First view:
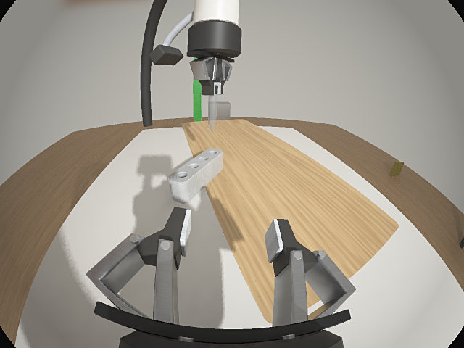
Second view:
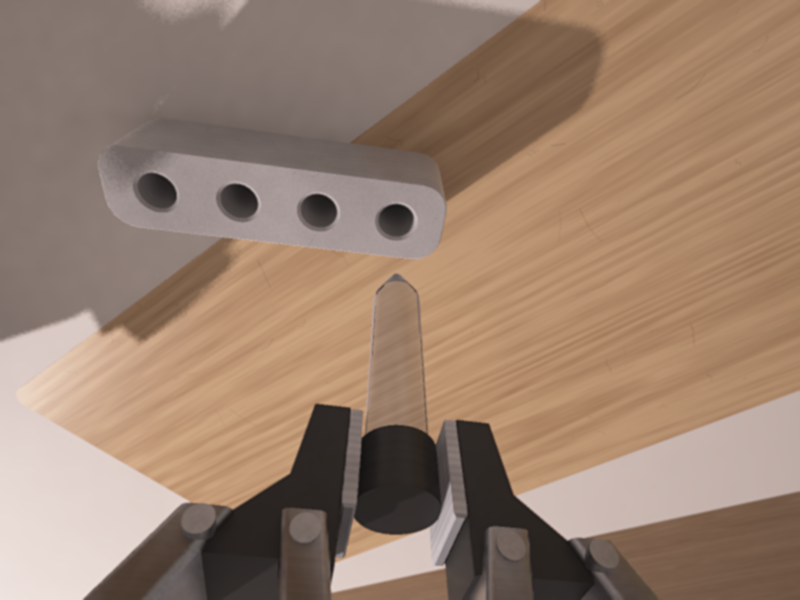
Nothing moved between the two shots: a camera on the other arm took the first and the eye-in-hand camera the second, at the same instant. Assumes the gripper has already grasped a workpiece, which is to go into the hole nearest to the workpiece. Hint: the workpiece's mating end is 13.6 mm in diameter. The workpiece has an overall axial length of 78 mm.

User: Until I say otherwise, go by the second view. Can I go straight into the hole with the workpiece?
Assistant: Yes. It's lined up and straight, so push it straight in.
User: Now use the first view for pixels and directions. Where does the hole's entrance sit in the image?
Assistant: (212, 152)
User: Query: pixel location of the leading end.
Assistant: (212, 130)
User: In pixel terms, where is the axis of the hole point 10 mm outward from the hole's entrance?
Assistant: (212, 147)
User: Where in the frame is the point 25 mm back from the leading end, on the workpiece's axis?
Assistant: (212, 116)
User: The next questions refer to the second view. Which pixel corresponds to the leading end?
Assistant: (396, 277)
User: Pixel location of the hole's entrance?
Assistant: (396, 221)
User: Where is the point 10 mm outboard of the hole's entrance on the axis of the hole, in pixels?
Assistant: (396, 233)
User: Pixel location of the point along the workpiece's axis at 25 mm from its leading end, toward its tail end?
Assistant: (396, 327)
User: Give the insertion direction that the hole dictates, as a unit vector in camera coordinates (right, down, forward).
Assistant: [-0.01, -0.58, 0.81]
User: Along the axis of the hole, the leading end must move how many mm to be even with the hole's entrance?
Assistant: 40.0 mm
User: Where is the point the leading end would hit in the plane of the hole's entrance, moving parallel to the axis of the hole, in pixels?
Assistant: (396, 221)
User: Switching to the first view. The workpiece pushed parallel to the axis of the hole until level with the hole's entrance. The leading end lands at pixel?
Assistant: (212, 152)
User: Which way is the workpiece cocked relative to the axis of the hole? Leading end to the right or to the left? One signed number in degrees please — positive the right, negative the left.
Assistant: 0
